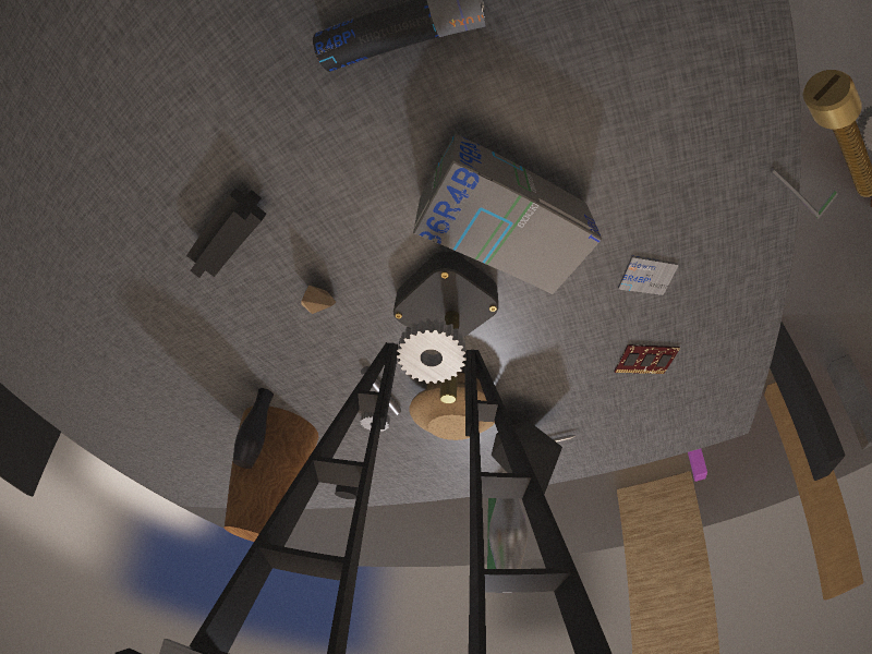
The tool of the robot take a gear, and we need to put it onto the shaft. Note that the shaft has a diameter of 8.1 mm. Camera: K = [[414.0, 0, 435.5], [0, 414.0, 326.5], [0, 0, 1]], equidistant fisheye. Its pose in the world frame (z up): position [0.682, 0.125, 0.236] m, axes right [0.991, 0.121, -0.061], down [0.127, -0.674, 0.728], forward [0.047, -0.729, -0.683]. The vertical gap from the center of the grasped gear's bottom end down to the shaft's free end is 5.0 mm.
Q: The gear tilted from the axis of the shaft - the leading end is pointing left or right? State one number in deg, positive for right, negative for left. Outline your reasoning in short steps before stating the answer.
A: Leading end at (432, 346)
10 mm back along its center line: (430, 363)
If it were straight, that would be at (430, 366)
The difference has a component of 0.3 px right
At about 2.72 px/mm, that's 0.3 / 2.72 = 0.1 mm
Its tail end leans asin(0.1 / 10) = 1° that way, so its leading end points left
Answer: -1
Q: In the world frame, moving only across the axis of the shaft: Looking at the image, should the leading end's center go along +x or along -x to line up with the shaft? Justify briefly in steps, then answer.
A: Move right ≈ 8.2 mm, along [1.00, 0.09, 0.00]
Move to the far side ≈ 44.0 mm, along [0.09, -1.00, 0.00]
x: 8.2 × 1.0 + 44.0 × 0.09 = 12.2 mm
Answer: +x
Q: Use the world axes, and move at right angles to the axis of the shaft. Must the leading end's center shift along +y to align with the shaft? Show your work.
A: Move right ≈ 8.2 mm, along [1.00, 0.09, 0.00]
Move to the far side ≈ 44.0 mm, along [0.09, -1.00, 0.00]
y: 8.2 × 0.09 + 44.0 × -1.0 = -43.3 mm
Answer: no
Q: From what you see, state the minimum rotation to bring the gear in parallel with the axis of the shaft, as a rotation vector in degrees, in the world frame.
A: [11, 0, 0]
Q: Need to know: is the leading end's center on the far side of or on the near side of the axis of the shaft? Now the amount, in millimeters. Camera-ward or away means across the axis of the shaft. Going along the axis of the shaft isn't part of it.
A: 44.0 mm to the near side
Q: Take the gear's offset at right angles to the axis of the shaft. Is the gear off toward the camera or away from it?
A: toward
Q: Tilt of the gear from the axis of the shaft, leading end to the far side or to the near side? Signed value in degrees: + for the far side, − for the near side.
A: 11
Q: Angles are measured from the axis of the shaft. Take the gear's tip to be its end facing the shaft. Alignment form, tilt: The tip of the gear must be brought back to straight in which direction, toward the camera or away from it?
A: The tip must be brought back 11° toward the camera.
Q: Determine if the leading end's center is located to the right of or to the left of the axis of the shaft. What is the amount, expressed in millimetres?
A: 8.2 mm left
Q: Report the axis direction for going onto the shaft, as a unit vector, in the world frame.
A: [0.00, 0.00, -1.00]
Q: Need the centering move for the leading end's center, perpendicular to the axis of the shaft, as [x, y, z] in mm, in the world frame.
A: [12.2, -43.1, 0.0]
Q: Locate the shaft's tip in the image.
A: (448, 399)
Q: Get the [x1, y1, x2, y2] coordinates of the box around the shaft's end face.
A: [440, 395, 455, 403]
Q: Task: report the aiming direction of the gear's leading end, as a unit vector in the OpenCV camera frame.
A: [0.04, -0.58, 0.81]
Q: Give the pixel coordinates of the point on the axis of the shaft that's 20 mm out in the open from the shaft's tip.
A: (446, 436)
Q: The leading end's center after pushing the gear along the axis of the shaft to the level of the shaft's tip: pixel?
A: (433, 336)
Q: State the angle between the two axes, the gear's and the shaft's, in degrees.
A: 11
